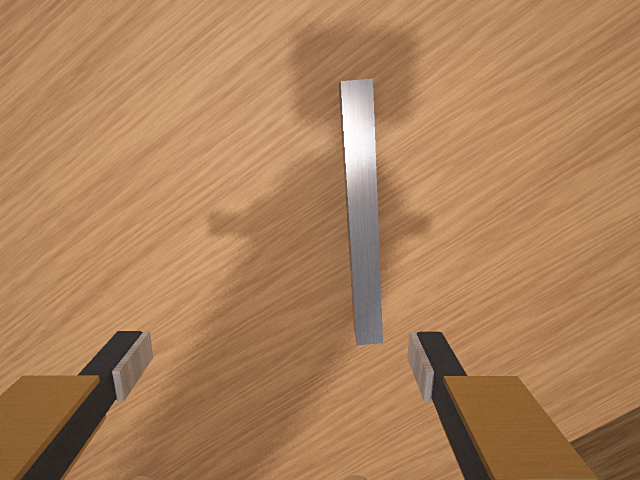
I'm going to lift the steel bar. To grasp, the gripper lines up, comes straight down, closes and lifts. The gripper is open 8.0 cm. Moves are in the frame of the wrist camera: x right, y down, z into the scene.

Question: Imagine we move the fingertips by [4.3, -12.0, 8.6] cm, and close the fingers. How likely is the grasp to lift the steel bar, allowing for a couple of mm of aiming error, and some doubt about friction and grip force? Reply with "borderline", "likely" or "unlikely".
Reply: borderline

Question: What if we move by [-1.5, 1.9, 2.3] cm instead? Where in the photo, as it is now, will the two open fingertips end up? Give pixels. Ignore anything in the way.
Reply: [137, 378] and [354, 378]

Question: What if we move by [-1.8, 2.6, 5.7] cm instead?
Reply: [165, 369] and [342, 369]

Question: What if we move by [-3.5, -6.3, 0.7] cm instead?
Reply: [55, 146] and [298, 148]

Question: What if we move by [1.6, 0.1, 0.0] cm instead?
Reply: [204, 348] and [460, 349]
